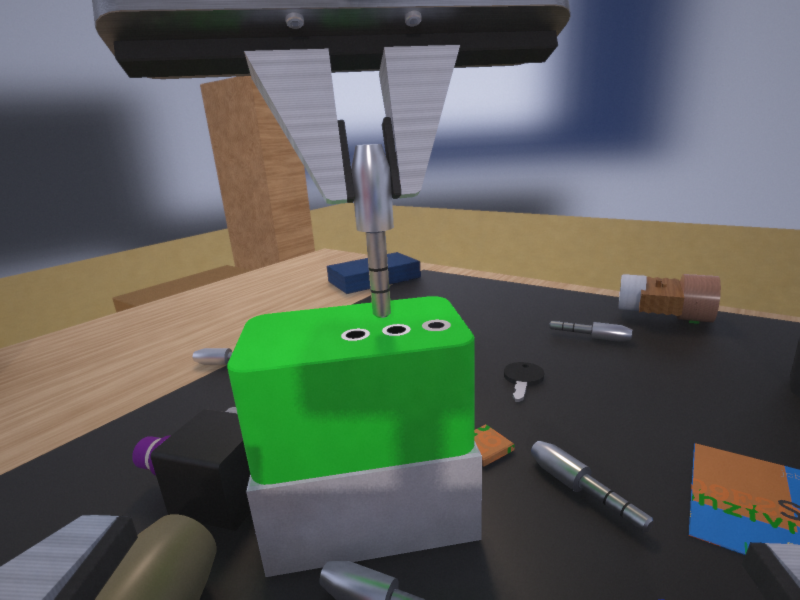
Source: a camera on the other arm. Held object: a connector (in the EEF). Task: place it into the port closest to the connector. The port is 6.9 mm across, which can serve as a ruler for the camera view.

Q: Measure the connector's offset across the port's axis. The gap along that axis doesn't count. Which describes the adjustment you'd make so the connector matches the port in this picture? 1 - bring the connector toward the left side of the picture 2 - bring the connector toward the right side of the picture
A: 2
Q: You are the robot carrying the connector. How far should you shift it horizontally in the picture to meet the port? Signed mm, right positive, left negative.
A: +4.5 mm
